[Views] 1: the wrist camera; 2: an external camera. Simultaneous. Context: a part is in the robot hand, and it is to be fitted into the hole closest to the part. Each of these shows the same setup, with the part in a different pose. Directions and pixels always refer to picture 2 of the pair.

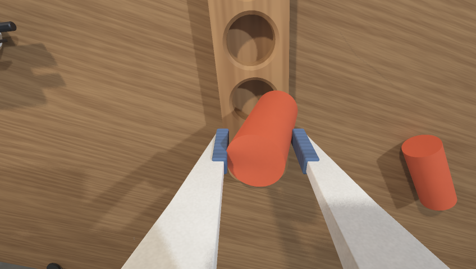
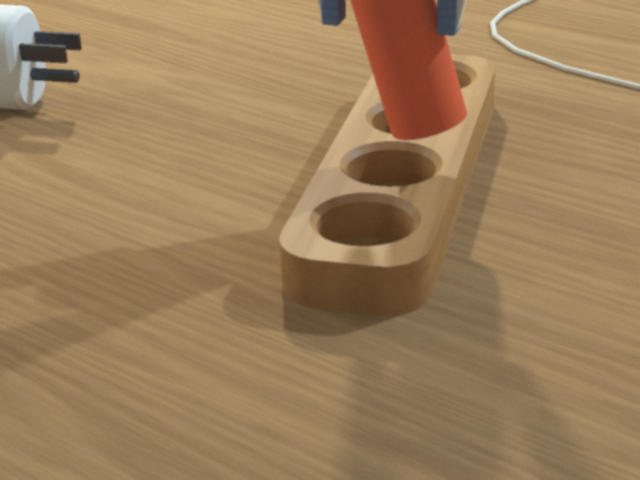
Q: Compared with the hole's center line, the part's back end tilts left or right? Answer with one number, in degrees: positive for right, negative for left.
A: -16

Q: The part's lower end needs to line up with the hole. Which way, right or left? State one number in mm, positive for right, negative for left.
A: -11.4
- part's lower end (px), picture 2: (429, 123)
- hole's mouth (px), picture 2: (391, 163)

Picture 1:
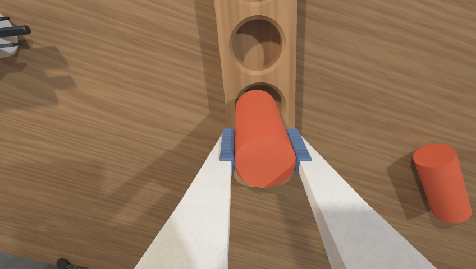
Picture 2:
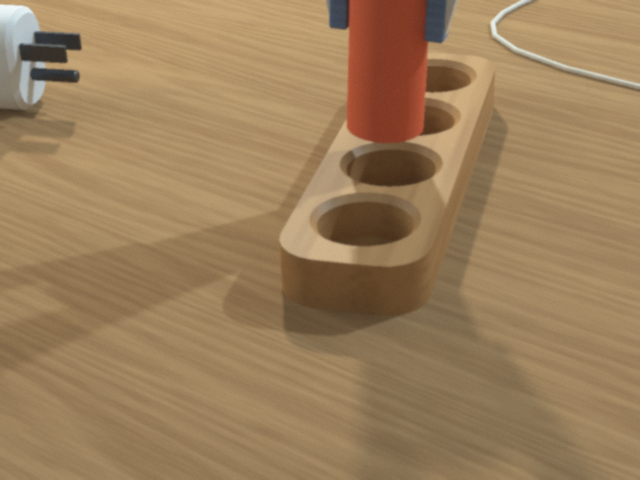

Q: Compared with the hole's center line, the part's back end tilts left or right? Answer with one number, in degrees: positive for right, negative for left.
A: 3

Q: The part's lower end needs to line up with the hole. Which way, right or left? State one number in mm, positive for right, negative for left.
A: 1.8
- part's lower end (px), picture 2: (384, 126)
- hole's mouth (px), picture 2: (391, 163)
